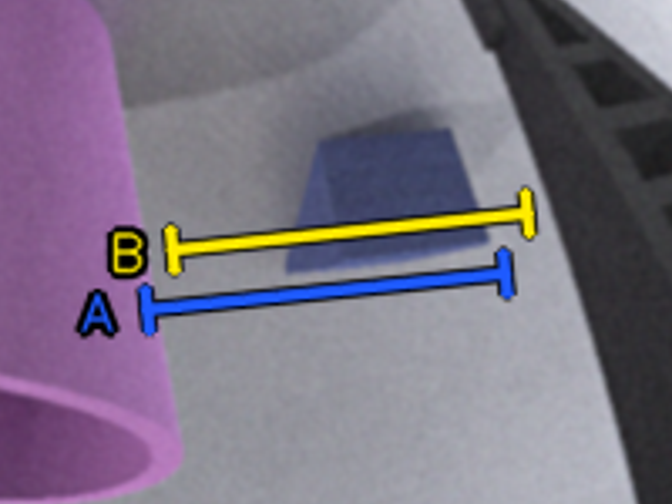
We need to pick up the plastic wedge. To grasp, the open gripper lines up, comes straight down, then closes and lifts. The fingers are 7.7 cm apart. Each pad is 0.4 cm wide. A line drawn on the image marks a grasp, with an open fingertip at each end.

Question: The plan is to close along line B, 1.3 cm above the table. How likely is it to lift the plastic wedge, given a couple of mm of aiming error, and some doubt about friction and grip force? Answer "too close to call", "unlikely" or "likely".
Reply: likely
